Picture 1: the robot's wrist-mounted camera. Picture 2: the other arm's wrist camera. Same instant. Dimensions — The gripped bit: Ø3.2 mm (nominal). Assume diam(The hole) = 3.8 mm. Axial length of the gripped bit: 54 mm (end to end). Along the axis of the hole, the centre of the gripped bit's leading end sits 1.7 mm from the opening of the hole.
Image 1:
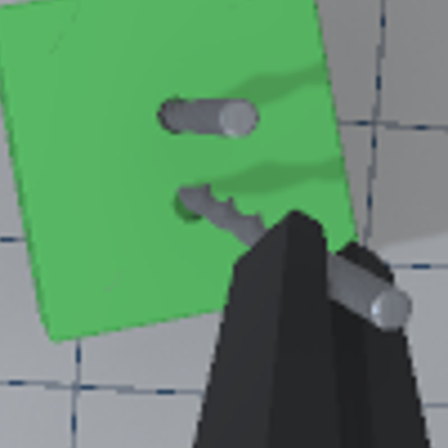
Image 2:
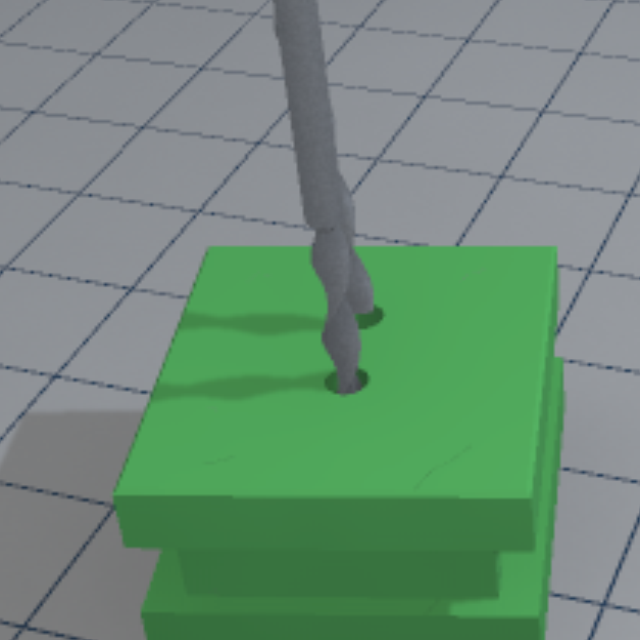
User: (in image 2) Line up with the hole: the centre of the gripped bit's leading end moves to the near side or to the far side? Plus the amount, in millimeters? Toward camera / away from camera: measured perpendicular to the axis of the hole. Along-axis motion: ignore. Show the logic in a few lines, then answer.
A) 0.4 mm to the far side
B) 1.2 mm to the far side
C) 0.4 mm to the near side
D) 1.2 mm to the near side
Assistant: Leading end at [358, 309], hole at [362, 316]
Gap along the axis ≈ 1.7 mm
Pushed straight in, it lands at [360, 324]
Its miss has a component of 7.9 px to the near side
Scale that way ≈ 6.59 px/mm
Offset = 7.9 / 6.59 = 1.2 mm
Answer: B
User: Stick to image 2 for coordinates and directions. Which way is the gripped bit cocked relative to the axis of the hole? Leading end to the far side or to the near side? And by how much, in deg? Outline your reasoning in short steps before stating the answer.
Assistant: Leading end at [358, 309]
10 mm back along its center line: [335, 206]
If it were straight, that would be at [346, 214]
The difference has a component of 10.7 px to the far side
At about 6.27 px/mm, that's 10.7 / 6.27 = 1.7 mm
Its back end leans asin(1.7 / 10) = 10° that way, so its leading end points to the near side
Answer: 10° to the near side
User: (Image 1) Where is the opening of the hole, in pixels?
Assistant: [191, 203]
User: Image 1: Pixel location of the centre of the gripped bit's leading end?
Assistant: [191, 192]
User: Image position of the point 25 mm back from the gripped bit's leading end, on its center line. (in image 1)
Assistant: [270, 238]
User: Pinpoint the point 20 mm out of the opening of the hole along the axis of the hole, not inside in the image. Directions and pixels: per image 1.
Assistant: [221, 214]
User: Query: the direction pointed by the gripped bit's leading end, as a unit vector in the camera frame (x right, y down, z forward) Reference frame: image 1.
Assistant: [-0.34, -0.09, 0.93]
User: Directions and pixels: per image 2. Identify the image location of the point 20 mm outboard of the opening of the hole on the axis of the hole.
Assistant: [338, 122]
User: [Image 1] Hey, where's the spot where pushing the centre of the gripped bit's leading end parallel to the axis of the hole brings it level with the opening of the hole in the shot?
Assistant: [189, 191]
